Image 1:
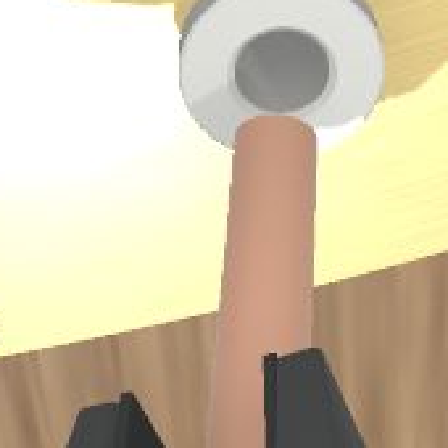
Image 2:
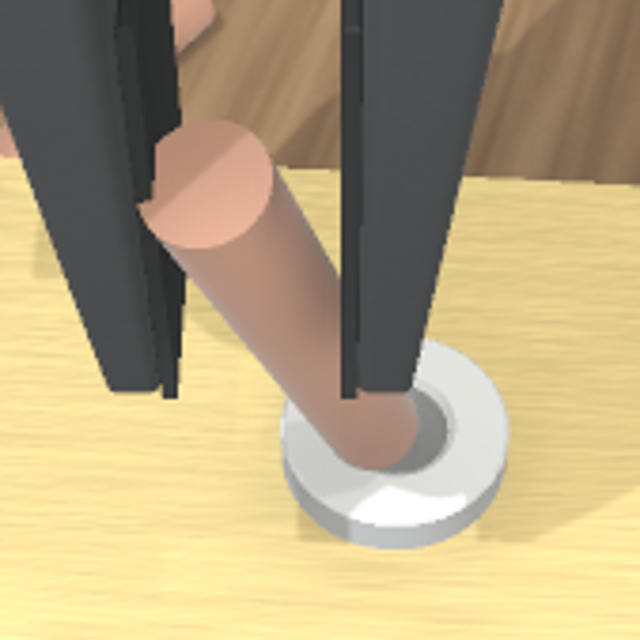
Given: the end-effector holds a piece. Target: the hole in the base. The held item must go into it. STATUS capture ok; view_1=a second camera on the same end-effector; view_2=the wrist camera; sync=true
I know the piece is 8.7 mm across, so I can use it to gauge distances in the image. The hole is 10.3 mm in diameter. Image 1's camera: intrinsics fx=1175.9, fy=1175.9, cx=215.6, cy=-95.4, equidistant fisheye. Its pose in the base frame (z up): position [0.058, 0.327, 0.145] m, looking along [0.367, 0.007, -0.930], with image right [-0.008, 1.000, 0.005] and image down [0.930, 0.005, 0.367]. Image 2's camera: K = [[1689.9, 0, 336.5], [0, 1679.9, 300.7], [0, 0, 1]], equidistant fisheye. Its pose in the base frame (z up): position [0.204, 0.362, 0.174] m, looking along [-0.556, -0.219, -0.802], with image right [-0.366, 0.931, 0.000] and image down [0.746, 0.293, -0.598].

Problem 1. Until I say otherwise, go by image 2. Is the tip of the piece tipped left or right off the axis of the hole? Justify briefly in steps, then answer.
Tip at (372, 425)
50 mm back along its center line: (232, 225)
If it were straight, that would be at (383, 35)
The difference has a component of 137.9 px left
At about 14.95 px/mm, that's 137.9 / 14.95 = 9.2 mm
Its back end leans asin(9.2 / 50) = 11° that way, so its tip points right
Answer: right

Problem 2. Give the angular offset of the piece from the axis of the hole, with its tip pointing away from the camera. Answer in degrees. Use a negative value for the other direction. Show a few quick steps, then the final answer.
Tip at (372, 425)
50 mm back along its center line: (232, 225)
If it were straight, that would be at (383, 35)
The difference has a component of 163.0 px towards the camera
At about 10.95 px/mm, that's 163.0 / 10.95 = 14.9 mm
Its back end leans asin(14.9 / 50) = 17° that way, so its tip points away from the camera
Answer: +17

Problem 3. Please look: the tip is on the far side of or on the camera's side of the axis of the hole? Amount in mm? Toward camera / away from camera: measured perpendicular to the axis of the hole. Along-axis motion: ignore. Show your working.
Image 2: tip at (372, 425), hole at (395, 424)
Image 1: tip at (275, 140), hole at (282, 75)
Let g be the gap along the axis, d the offset away from image 2's camera, and s the offset to the right in image 2
s ≈ -2.2 mm
In image 2 it looks -0.2 mm out along the axis: 0.54 g + 0.84 d + 0.01 s = -0.2
In image 1 it looks 6.6 mm out along the axis: 0.5 g - 0.85 d - 0.17 s = 6.6
Solving: g = 5.8 mm, d = -3.9 mm
Answer: camera's side, 3.9 mm

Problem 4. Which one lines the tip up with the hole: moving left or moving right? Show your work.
Tip at (372, 425), hole at (395, 424)
Gap along the axis ≈ 5.8 mm
Pushed straight in, it lands at (371, 457)
Its miss has a component of 22.9 px left
Scale that way ≈ 10.44 px/mm
Offset = 22.9 / 10.44 = 2.2 mm
Answer: right
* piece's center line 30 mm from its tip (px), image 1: (259, 404)
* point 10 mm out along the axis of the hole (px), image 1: (287, 125)
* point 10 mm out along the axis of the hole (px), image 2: (398, 365)
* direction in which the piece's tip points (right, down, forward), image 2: [0.20, 0.33, 0.92]
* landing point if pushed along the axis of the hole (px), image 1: (273, 110)
